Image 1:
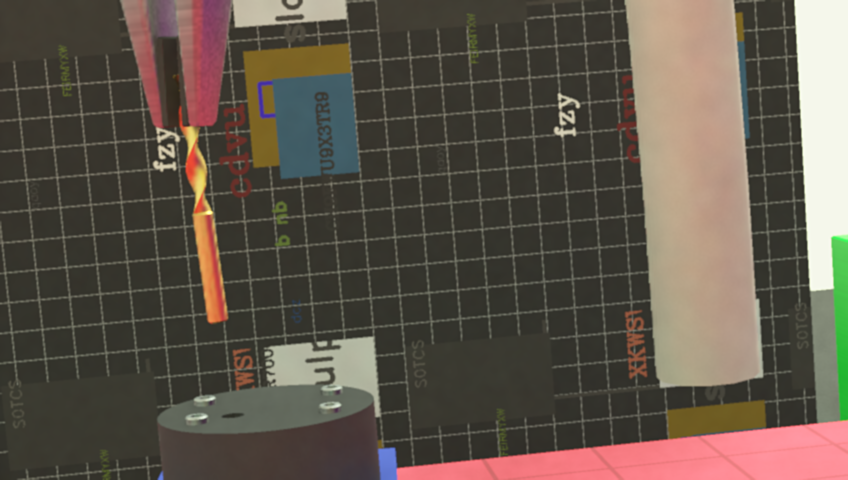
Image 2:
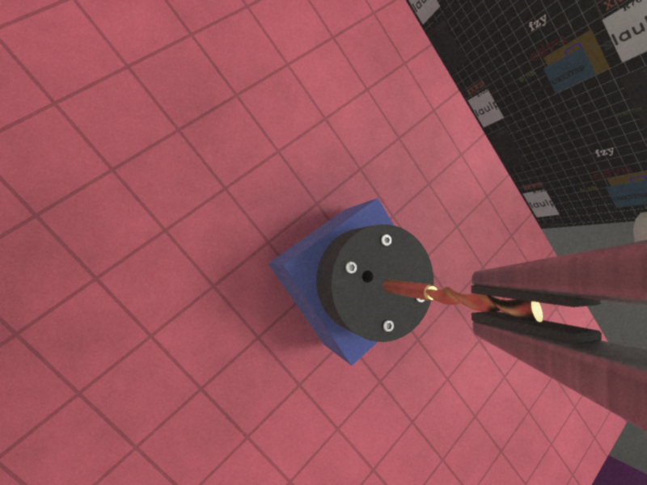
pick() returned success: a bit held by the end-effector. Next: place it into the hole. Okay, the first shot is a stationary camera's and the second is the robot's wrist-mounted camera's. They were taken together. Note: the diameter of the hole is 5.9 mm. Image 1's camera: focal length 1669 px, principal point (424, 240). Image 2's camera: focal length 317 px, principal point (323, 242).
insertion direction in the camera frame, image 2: [-0.34, 0.04, 0.94]
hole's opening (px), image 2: (367, 276)
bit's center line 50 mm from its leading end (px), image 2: (491, 302)
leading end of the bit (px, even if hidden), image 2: (388, 285)
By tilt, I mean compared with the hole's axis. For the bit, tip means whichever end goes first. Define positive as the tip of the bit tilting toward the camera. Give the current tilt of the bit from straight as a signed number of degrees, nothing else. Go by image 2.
-4
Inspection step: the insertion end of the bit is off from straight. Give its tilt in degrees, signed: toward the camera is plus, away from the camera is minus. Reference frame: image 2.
-4°
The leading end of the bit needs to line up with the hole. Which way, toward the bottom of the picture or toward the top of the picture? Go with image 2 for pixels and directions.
up
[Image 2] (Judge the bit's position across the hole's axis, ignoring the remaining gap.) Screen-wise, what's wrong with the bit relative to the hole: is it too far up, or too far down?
It's too far down on the screen.
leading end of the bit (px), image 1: (218, 321)
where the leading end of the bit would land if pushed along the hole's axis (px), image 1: (227, 420)
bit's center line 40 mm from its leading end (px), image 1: (195, 162)
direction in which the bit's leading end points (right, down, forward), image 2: [-0.28, 0.05, 0.96]
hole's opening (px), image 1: (232, 415)
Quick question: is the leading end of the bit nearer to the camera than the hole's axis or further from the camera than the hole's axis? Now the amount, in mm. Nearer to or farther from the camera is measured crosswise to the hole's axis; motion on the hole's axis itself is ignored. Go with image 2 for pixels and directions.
nearer, 4 mm
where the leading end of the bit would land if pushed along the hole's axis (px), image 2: (358, 281)
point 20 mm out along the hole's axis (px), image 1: (225, 337)
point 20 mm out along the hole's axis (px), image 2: (391, 279)
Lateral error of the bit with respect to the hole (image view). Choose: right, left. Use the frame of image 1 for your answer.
Left
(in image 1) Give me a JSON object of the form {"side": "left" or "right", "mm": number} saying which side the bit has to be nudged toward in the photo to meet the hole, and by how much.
{"side": "right", "mm": 1}
